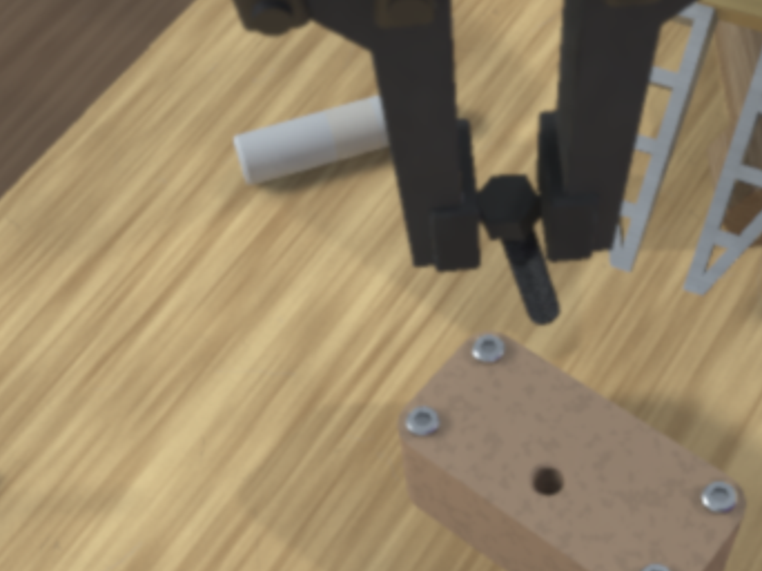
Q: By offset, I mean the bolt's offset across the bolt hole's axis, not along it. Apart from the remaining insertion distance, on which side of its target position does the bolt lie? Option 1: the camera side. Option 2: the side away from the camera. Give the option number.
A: 2

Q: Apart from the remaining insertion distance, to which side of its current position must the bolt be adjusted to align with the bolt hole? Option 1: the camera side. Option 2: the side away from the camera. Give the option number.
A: 1

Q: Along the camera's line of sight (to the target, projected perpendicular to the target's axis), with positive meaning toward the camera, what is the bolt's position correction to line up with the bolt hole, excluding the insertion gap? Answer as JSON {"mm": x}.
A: {"mm": 13.2}

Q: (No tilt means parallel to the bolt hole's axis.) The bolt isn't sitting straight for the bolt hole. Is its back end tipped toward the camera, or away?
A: Toward

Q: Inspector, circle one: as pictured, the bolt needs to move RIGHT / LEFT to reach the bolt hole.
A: Right

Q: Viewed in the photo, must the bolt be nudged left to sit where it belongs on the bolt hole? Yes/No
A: No

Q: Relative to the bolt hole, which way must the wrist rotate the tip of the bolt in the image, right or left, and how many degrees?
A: Left, 12 degrees

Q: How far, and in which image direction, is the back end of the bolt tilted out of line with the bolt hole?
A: 12° to the left
